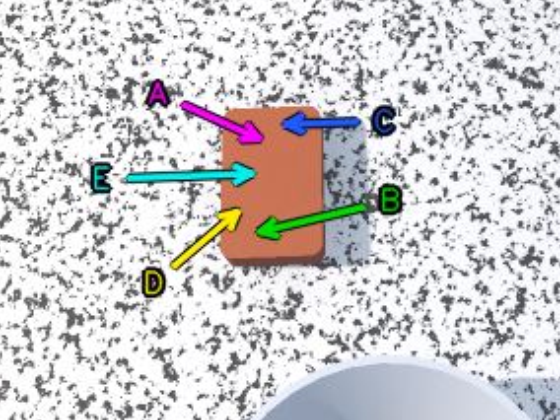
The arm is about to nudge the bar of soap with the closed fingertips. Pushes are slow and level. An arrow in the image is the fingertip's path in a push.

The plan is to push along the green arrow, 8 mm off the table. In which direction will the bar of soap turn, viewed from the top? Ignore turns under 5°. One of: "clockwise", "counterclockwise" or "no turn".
clockwise
